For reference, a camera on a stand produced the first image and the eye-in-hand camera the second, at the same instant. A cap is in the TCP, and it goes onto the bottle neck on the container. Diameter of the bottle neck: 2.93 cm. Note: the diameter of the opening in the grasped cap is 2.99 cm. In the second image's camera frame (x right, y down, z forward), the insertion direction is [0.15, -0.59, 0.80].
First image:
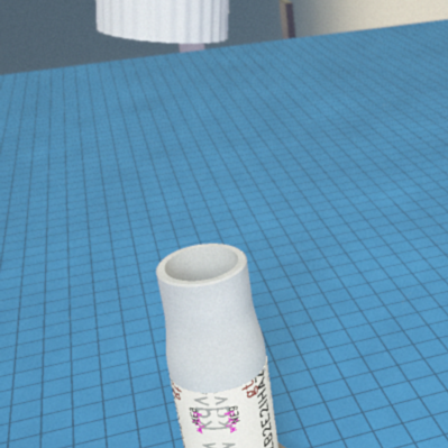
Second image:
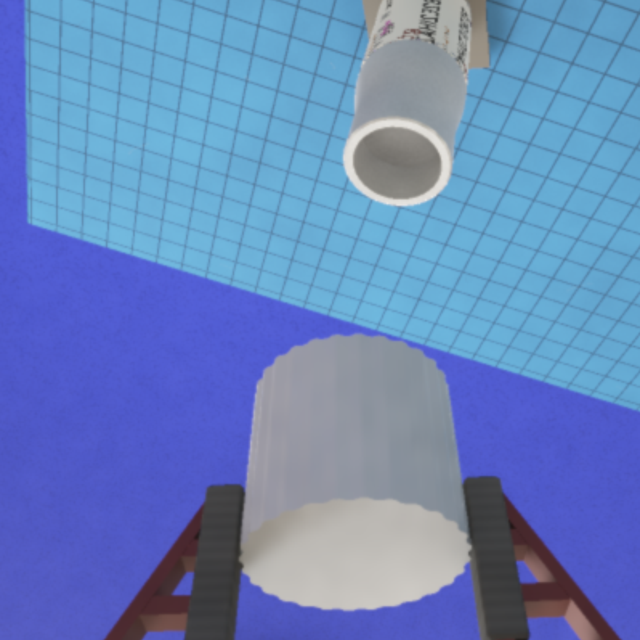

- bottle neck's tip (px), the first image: [201, 263]
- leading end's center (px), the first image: [163, 33]
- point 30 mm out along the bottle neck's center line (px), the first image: [187, 177]
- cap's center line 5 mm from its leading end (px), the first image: [163, 15]
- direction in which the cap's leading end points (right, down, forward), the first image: [-0.10, 0.92, 0.37]
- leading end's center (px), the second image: [352, 397]
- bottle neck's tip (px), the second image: [397, 164]
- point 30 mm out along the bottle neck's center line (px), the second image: [382, 239]
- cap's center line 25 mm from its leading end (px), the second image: [355, 532]
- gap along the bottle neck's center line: 74 mm
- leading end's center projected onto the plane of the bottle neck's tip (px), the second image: [397, 164]
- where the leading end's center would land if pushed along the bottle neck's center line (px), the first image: [201, 262]
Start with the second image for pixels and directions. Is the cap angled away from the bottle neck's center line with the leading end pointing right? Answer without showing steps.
no
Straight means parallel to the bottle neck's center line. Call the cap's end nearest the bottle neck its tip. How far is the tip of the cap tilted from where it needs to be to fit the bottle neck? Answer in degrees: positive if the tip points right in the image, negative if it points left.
-10°
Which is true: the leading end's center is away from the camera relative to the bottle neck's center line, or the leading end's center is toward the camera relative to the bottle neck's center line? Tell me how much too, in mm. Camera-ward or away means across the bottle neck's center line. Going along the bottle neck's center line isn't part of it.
0 mm
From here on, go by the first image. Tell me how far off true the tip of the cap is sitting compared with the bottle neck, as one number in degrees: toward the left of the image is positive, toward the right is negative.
10°
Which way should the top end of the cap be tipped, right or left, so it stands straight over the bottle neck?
It should be tipped left.
